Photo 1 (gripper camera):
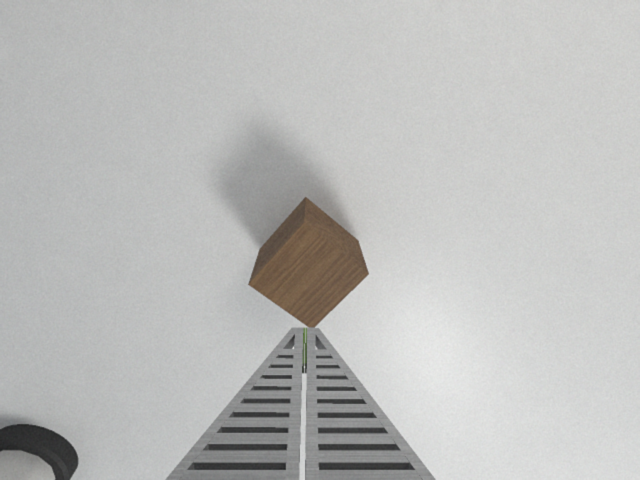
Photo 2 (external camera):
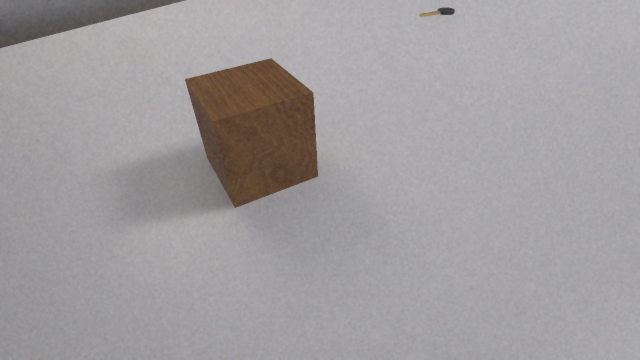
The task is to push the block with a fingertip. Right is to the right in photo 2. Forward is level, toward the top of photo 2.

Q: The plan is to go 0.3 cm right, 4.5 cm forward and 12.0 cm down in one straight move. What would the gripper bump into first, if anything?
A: Nothing
